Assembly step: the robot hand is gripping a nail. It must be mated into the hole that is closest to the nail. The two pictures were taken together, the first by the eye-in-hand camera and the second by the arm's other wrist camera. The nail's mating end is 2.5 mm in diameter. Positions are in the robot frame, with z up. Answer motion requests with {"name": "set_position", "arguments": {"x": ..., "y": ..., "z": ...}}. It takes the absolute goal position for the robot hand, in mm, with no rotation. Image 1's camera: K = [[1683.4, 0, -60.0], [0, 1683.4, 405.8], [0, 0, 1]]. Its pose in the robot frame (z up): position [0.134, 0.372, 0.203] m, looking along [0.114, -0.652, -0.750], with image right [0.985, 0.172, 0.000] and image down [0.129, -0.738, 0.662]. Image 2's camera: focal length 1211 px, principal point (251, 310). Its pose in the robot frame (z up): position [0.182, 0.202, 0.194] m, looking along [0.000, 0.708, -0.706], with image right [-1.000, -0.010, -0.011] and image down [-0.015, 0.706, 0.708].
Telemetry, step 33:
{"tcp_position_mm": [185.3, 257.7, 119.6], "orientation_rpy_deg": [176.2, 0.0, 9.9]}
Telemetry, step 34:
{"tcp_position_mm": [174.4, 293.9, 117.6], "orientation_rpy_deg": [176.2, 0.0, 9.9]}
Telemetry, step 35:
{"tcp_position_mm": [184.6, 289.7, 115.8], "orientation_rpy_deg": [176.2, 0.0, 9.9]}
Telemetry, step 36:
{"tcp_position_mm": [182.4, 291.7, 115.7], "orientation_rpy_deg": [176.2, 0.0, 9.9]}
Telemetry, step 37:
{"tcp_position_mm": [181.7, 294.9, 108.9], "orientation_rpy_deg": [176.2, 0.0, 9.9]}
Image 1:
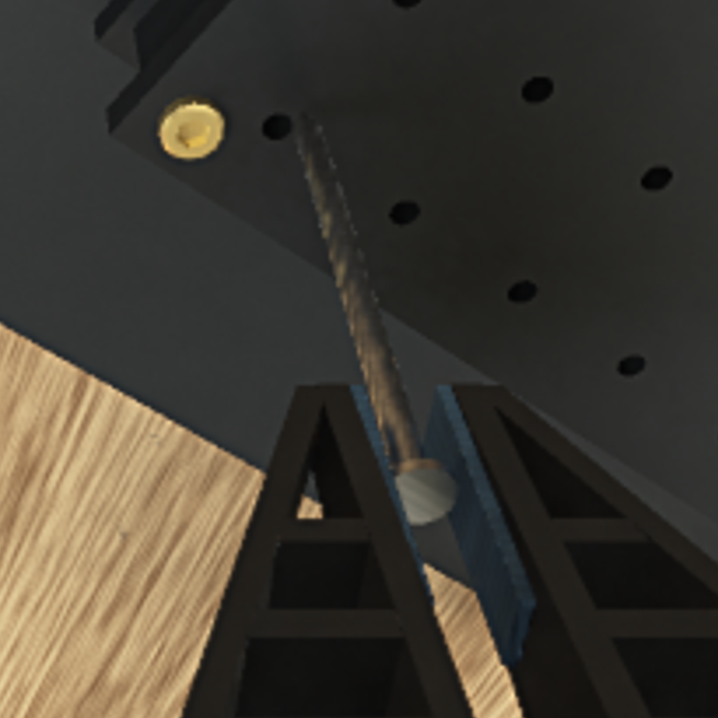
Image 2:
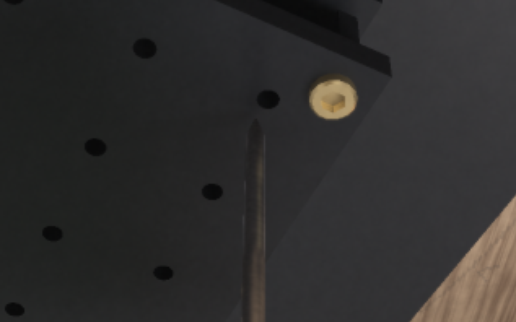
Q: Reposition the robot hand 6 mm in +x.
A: {"name": "set_position", "arguments": {"x": 187.7, "y": 294.9, "z": 108.9}}
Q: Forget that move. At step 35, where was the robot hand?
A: [184.6, 289.7, 115.8]
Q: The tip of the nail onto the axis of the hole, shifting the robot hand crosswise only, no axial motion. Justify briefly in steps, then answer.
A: Now at [181.7, 294.9, 108.9]
Move by [-1.6, -2.4, 0.0]
x: 181.7 - 1.6 = 180.1
y: 294.9 - 2.4 = 292.5
z: 108.9 + 0.0 = 108.9
Answer: {"name": "set_position", "arguments": {"x": 180.1, "y": 292.5, "z": 108.9}}
